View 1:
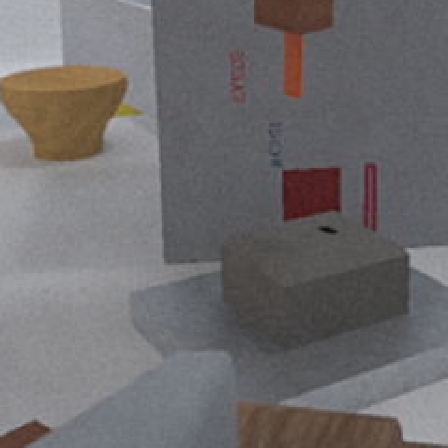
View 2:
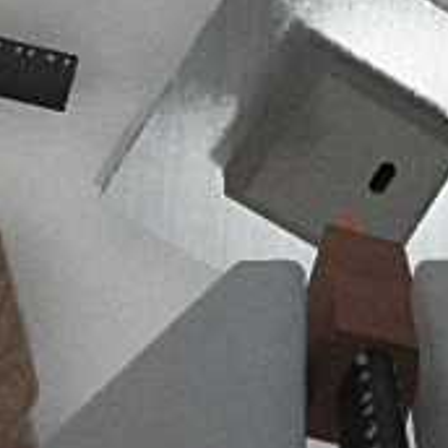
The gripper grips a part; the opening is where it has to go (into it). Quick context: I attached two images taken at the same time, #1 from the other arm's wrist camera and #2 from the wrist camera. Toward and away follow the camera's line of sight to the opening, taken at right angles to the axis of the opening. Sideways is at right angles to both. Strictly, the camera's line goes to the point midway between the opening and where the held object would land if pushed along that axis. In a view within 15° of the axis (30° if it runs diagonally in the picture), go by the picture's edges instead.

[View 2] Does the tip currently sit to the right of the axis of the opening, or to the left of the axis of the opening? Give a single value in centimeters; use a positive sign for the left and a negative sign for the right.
0.6
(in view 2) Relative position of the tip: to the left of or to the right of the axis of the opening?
Left
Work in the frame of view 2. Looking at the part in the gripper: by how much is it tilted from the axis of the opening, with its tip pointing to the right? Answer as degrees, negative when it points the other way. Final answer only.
5
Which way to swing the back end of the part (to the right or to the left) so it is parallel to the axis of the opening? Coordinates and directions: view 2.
Right
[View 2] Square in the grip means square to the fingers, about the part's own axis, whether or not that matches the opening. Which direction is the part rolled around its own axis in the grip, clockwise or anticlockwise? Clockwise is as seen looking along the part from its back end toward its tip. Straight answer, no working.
Clockwise
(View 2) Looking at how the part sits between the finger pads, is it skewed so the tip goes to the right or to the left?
Left
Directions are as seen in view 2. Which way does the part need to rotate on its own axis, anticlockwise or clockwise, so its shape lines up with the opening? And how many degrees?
Clockwise, 16°
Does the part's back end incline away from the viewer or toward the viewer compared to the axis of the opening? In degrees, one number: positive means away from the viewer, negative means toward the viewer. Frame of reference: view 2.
2
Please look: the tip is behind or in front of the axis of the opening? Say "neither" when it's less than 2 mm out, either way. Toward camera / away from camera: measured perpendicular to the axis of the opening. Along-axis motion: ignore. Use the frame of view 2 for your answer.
In front
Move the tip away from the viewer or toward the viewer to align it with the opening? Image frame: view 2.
Away
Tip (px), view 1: [292, 95]
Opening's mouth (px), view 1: [328, 230]
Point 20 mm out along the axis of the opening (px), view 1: [327, 116]
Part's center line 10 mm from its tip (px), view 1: [293, 33]
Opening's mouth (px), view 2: [382, 178]
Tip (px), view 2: [344, 230]
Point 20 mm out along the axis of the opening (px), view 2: [410, 232]
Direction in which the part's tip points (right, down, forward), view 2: [-0.03, -0.17, 0.98]
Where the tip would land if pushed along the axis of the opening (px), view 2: [320, 161]
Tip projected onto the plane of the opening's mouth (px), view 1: [294, 244]
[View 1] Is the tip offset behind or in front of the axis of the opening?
In front
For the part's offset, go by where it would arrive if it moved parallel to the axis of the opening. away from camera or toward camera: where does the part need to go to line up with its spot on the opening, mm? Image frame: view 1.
away from camera, 6 mm
